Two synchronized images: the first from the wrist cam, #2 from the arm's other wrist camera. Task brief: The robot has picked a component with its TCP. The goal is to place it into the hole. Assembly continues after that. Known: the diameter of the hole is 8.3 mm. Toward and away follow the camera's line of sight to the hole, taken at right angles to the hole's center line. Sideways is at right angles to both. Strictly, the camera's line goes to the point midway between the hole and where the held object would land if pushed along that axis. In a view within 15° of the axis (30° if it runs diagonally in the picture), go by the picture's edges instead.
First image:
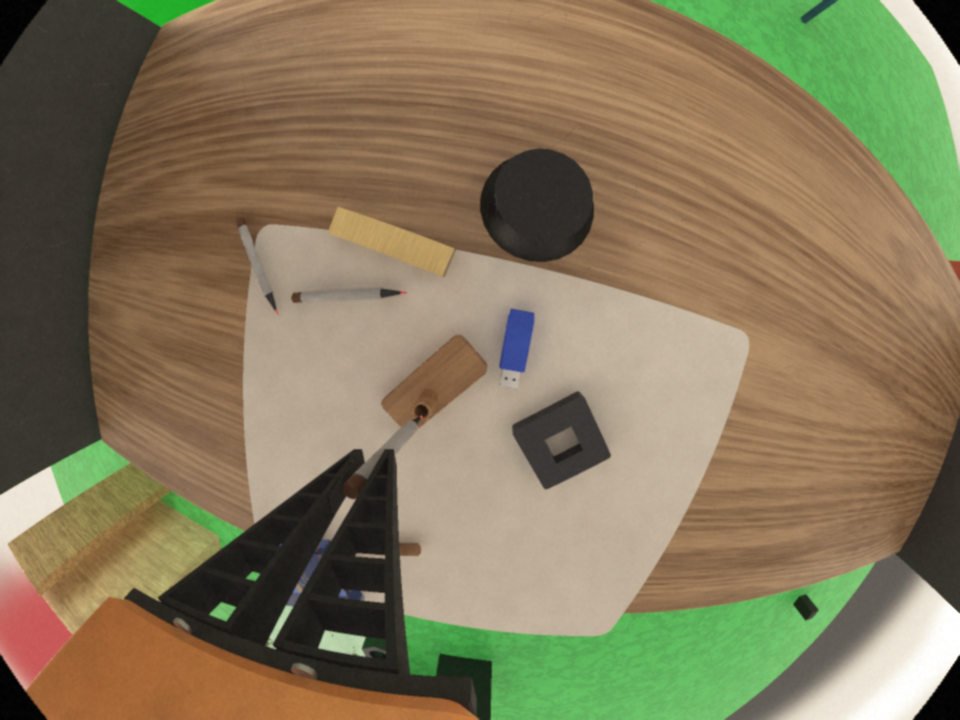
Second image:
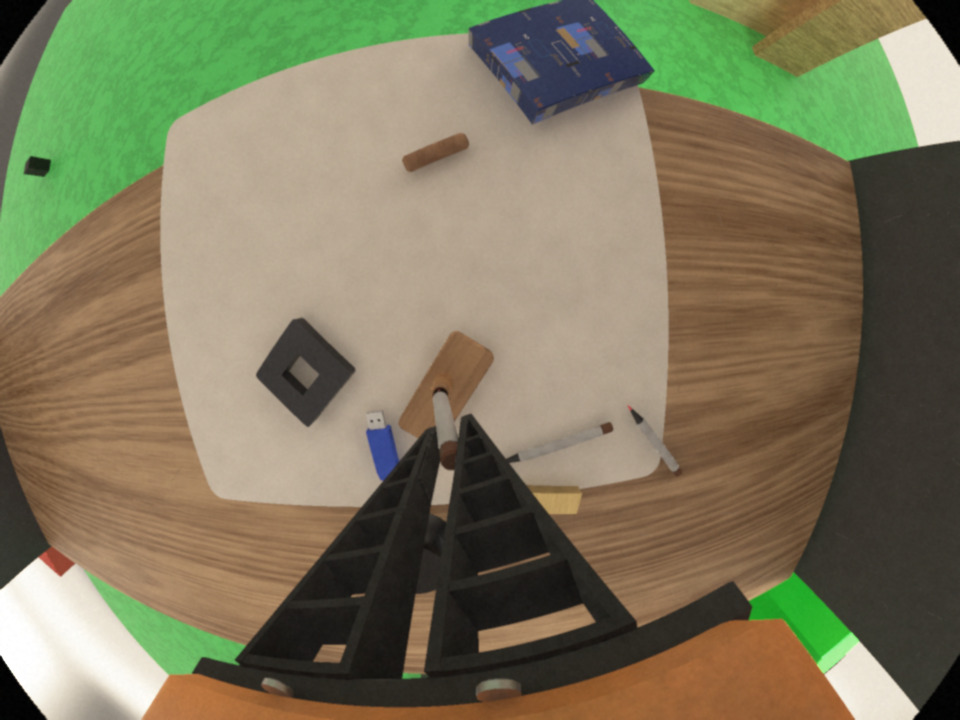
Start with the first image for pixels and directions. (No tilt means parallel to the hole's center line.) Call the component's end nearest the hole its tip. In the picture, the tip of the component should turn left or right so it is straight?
left
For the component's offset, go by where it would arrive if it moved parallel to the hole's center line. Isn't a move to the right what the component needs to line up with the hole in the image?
No
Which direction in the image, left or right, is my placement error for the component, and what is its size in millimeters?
Right, 2 mm
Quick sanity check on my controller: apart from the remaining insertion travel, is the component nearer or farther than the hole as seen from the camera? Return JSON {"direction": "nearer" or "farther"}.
{"direction": "farther"}
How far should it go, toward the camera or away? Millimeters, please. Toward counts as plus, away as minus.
+2 mm
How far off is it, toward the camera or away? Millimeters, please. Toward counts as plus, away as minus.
-2 mm
